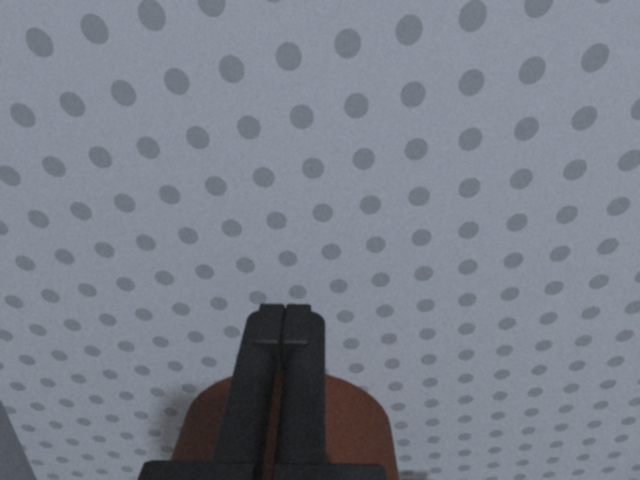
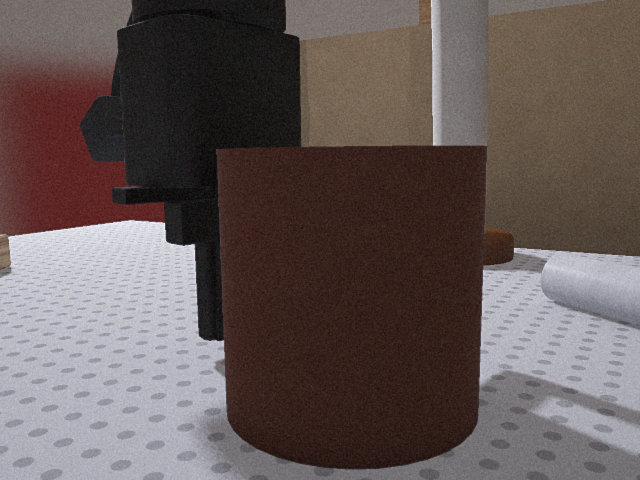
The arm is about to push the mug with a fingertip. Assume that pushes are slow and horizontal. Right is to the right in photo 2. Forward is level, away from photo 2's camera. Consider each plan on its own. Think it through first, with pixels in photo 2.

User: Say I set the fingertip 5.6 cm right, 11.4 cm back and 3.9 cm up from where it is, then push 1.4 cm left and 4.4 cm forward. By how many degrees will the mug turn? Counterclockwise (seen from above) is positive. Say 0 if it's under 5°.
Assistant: Center of mass: [361, 296]
Path: [372, 324] to [314, 282]
Looking along the push, its line passes 2.2 cm left of the center of mass.
Pushing on the left turns it clockwise.
Answer: -12

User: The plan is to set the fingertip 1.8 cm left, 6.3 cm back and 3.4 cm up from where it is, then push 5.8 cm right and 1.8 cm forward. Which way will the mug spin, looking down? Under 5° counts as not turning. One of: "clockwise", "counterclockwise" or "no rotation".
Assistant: Center of mass: [361, 296]
Path: [132, 296] to [311, 281]
Looking along the push, its line passes 0.8 cm left of the center of mass.
Pushing on the left turns it clockwise.
Answer: clockwise
